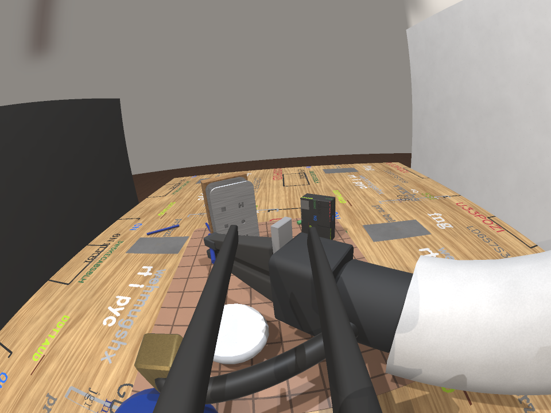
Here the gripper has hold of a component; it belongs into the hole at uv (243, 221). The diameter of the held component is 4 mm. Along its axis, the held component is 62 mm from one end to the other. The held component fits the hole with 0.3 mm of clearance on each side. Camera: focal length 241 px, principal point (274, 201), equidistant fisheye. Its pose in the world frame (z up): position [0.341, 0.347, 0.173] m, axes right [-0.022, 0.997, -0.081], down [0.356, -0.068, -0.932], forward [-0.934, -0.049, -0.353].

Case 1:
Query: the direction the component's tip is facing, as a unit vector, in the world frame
[-0.94, -0.33, -0.09]
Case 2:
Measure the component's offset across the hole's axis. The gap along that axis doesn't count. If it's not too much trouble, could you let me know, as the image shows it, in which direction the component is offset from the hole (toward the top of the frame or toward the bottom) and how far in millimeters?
Toward the bottom of the frame, 4.9 mm
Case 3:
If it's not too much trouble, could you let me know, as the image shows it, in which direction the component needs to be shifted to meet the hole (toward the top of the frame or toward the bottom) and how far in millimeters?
Toward the top of the frame, 4.9 mm
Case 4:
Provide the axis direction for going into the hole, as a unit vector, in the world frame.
[-0.88, -0.47, 0.00]
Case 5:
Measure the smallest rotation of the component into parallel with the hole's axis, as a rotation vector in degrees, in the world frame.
[-2, 5, 9]
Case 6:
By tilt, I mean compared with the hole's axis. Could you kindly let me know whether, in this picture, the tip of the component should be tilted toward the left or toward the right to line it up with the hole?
The tip should be tilted toward the left.
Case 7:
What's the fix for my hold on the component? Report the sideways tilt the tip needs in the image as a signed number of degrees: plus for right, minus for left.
-9.2°
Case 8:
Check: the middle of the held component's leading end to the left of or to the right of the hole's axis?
left
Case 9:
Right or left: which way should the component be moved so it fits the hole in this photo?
right
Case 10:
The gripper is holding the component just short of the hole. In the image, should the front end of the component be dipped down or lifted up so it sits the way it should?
up
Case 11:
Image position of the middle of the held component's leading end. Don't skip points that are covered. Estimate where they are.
(209, 235)
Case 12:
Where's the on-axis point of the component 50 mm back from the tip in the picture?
(212, 255)
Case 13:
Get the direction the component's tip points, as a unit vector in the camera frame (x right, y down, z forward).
[-0.30, -0.23, 0.93]
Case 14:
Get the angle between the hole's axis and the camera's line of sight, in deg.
29.4 degrees
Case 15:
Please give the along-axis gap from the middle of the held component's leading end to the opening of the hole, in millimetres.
8.4 mm
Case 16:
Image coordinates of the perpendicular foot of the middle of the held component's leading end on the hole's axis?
(245, 224)
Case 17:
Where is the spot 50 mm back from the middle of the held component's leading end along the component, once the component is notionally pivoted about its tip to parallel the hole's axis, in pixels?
(222, 258)
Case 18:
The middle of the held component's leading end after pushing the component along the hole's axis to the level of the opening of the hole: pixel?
(208, 232)
